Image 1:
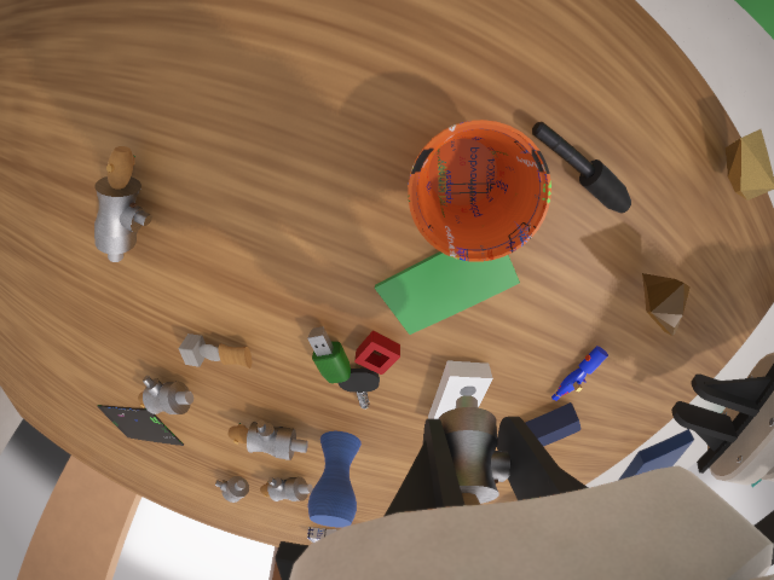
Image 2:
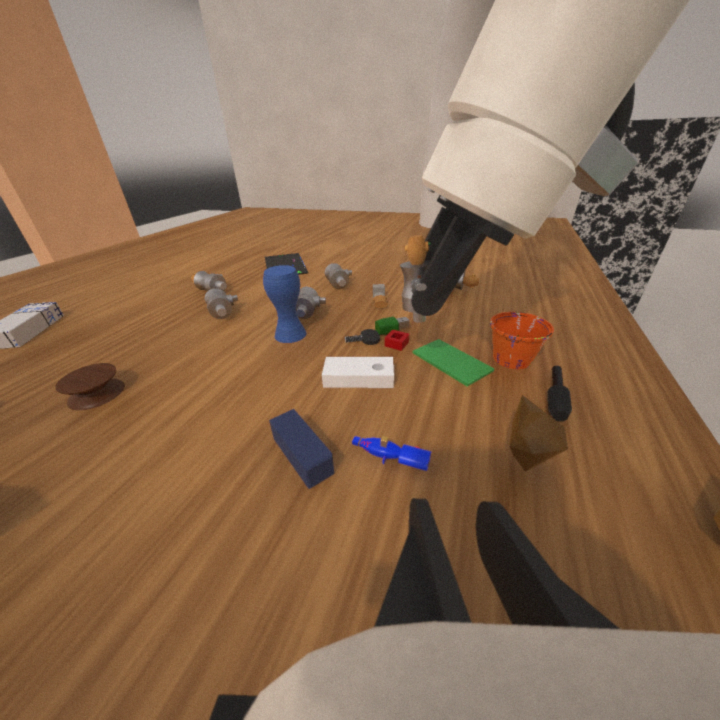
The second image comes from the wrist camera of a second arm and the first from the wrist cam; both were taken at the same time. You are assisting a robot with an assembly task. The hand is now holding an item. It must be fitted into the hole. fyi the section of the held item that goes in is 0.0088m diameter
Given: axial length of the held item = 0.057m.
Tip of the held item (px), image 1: x=466, y=401
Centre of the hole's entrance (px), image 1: x=468, y=391
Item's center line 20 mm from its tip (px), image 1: x=466, y=446
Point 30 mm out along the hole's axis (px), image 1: x=476, y=439
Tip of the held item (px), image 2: x=419, y=320
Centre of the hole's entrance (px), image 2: x=378, y=366
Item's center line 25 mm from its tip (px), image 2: x=418, y=285
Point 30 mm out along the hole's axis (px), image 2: x=378, y=330
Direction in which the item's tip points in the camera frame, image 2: [0.12, 0.89, 0.45]
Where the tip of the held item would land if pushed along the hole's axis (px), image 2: x=416, y=356
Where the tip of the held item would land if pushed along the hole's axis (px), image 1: x=456, y=349
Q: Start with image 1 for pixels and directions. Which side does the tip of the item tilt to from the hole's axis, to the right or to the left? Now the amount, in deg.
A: 8 degrees right
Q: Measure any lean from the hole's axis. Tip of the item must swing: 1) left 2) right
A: 1
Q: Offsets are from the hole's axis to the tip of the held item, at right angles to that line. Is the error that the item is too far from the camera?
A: No
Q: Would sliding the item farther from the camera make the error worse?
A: No
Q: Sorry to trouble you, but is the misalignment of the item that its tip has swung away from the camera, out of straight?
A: No
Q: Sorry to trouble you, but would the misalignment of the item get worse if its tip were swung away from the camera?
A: No
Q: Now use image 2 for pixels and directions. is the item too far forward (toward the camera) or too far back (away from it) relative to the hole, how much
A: too far back, 16 mm
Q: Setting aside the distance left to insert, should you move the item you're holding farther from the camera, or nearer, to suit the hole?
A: Nearer
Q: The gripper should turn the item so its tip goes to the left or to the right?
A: So the tip goes to the left.
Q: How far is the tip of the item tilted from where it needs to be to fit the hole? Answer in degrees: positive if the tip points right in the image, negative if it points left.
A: +6°
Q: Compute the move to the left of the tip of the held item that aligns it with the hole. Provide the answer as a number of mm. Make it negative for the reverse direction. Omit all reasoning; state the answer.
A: 28
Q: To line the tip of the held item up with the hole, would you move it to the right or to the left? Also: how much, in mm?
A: 28 mm left
